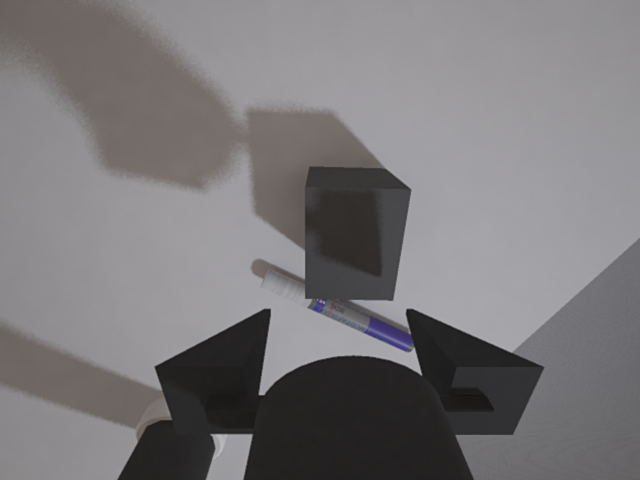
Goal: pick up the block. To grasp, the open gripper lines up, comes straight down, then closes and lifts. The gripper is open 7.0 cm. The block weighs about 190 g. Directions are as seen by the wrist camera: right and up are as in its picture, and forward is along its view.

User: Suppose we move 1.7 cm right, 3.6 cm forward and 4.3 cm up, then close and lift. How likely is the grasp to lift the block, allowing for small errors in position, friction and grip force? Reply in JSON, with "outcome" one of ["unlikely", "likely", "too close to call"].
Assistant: {"outcome": "too close to call"}

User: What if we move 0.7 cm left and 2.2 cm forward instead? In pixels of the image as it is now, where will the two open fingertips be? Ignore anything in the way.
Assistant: [266, 301] and [383, 301]

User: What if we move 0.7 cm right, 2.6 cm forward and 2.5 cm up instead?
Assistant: [289, 259] and [403, 259]
